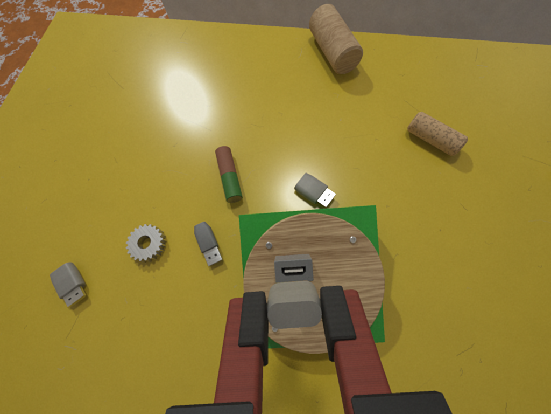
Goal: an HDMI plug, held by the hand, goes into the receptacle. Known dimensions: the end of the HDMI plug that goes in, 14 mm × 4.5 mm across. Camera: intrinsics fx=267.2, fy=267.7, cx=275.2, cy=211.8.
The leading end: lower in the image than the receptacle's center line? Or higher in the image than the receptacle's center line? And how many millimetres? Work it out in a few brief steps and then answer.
Leading end at (292, 286), receptacle at (293, 271)
Gap along the axis ≈ 42.1 mm
Pushed straight in, it lands at (290, 265)
Its miss has a component of 5.6 px up in the image
Scale that way ≈ 1.64 px/mm
Offset = 5.6 / 1.64 = 3.4 mm
Answer: 3.4 mm higher
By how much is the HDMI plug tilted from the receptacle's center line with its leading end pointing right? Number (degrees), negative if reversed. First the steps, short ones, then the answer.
Leading end at (292, 286)
30 mm back along its center line: (294, 312)
If it were straight, that would be at (294, 312)
The difference has a component of 0.0 px right
At about 2.96 px/mm, that's 0.0 / 2.96 = 0.0 mm
Its rear end leans asin(0.0 / 30) = 0° that way
Answer: 0
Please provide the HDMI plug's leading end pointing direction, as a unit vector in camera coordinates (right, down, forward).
[0.04, -0.02, 1.00]
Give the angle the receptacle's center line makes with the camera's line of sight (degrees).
14
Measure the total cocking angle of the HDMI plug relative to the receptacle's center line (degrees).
0
